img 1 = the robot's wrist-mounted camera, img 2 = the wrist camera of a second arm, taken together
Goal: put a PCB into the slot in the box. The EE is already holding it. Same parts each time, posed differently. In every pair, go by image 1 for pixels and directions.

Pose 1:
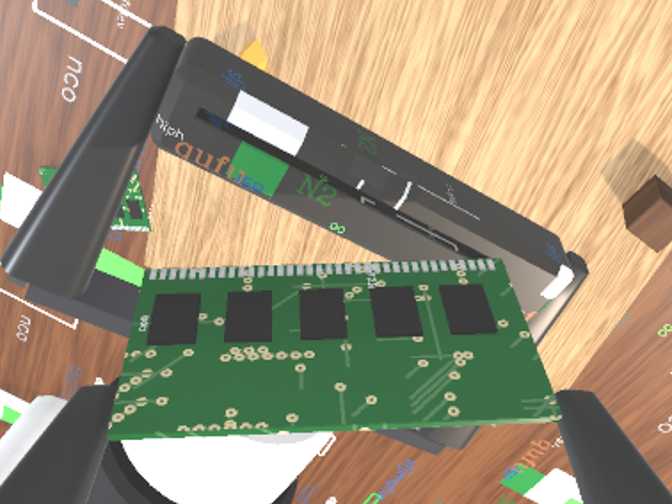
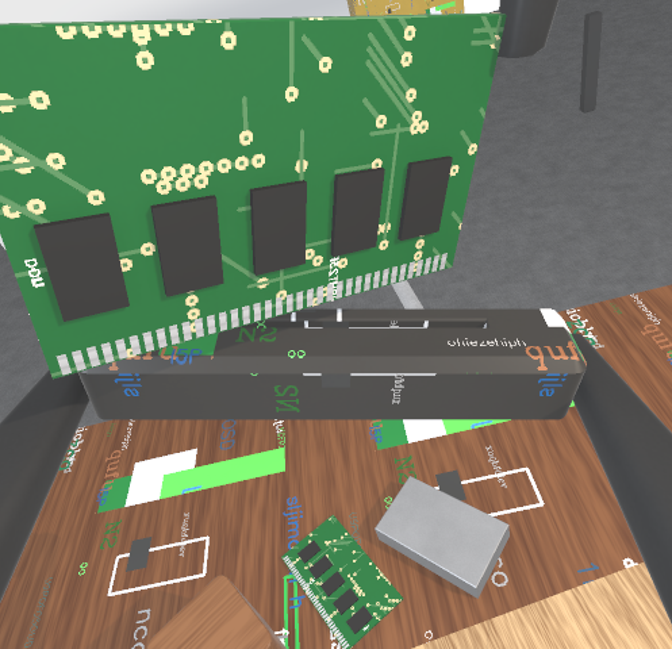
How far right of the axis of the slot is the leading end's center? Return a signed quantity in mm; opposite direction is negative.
-8.2
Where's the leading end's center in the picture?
(325, 266)
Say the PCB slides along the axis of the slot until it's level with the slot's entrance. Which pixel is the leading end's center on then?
(326, 232)
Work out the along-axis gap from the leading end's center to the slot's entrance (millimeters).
12.1 mm

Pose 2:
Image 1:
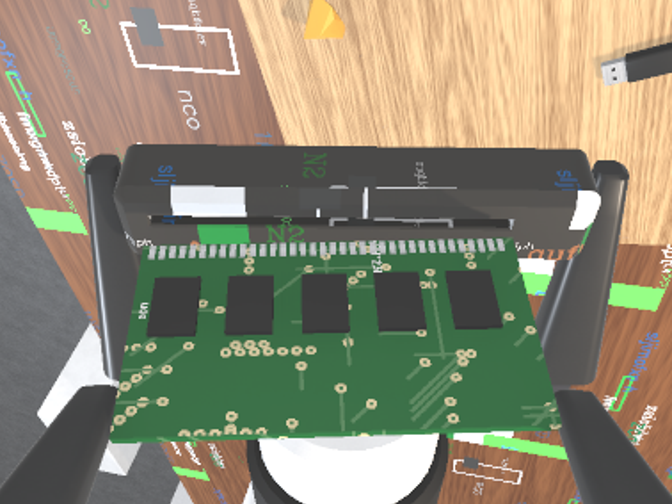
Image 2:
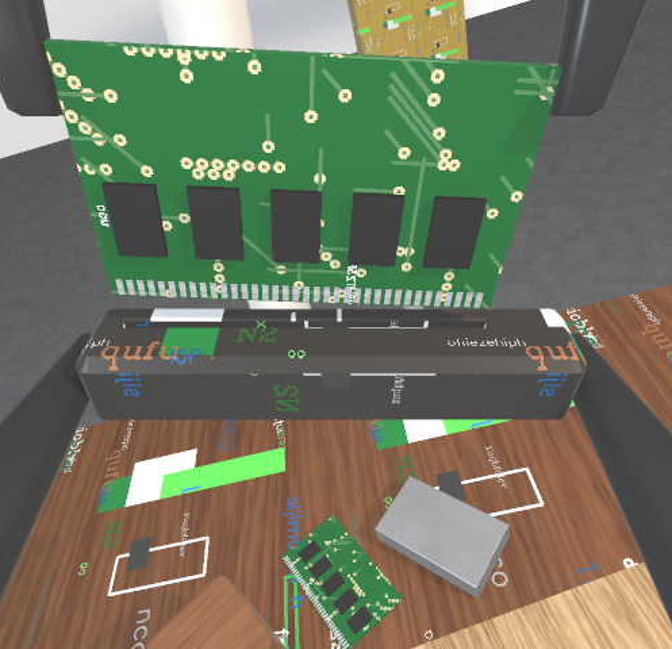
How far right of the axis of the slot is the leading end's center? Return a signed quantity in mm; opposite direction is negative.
-0.1
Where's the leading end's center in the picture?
(329, 243)
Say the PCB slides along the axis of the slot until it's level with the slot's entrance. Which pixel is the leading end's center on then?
(329, 223)
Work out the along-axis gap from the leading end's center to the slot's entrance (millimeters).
6.1 mm

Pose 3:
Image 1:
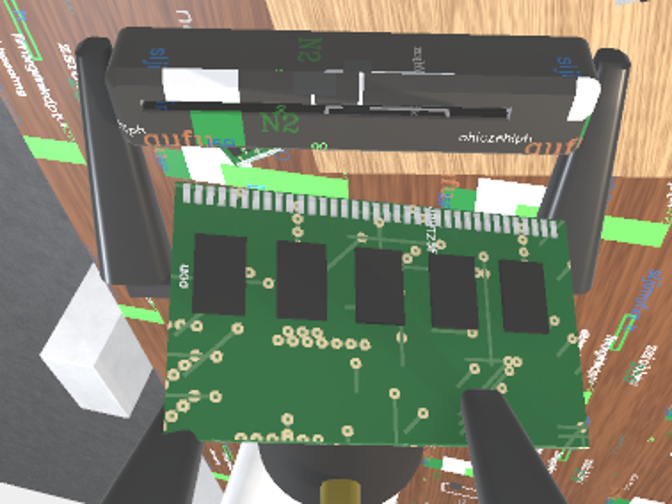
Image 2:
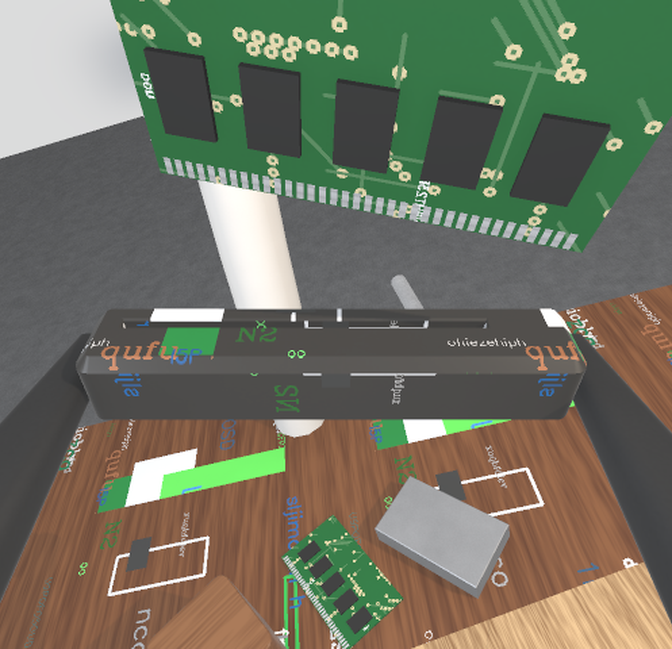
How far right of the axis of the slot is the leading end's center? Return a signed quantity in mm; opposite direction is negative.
11.3
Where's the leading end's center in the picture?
(381, 203)
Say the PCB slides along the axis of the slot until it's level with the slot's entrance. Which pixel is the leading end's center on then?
(380, 111)
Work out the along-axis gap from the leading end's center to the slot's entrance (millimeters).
26.1 mm

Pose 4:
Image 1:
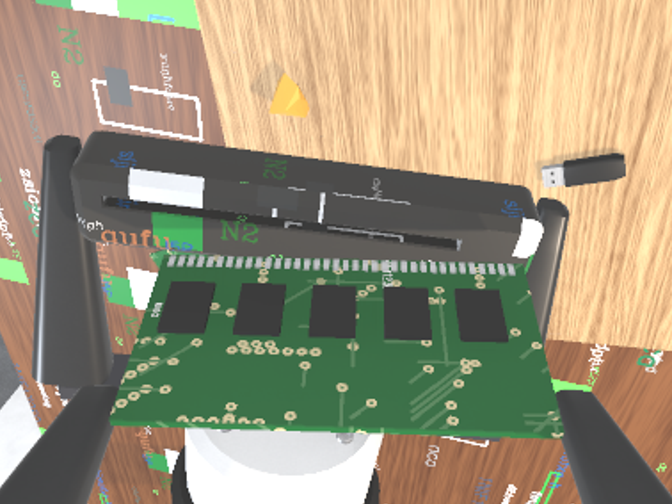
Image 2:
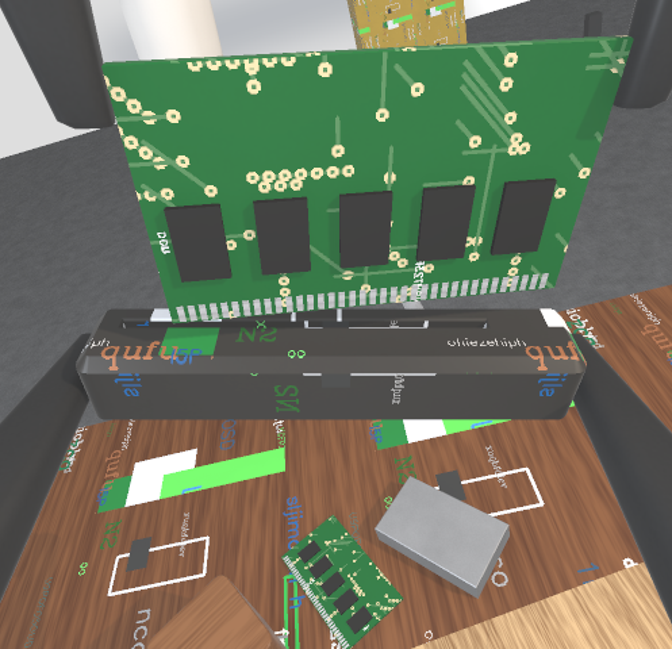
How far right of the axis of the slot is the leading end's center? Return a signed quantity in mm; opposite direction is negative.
12.7
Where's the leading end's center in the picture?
(343, 261)
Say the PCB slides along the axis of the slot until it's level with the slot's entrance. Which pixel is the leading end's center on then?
(343, 241)
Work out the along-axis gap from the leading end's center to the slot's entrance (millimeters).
7.2 mm

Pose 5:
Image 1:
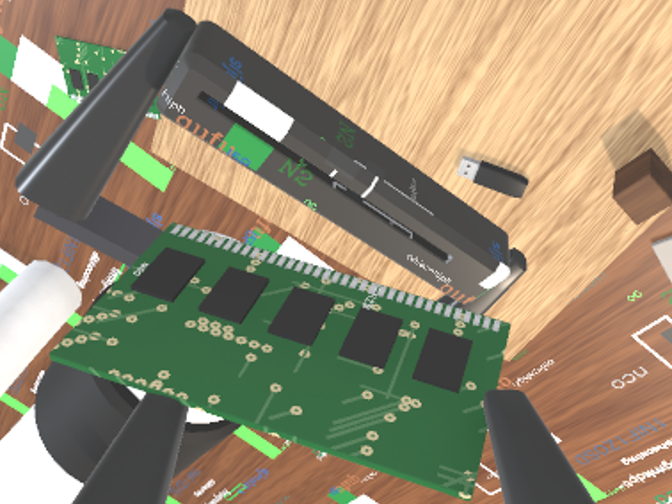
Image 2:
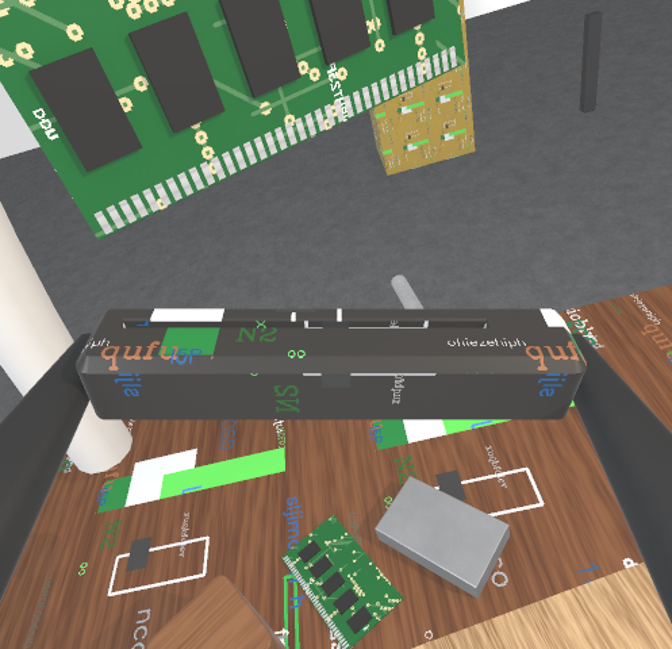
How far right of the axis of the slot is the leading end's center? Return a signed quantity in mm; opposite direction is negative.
3.4
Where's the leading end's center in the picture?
(335, 273)
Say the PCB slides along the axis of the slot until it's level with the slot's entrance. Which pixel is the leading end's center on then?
(353, 167)
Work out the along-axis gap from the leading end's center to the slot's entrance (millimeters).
35.2 mm
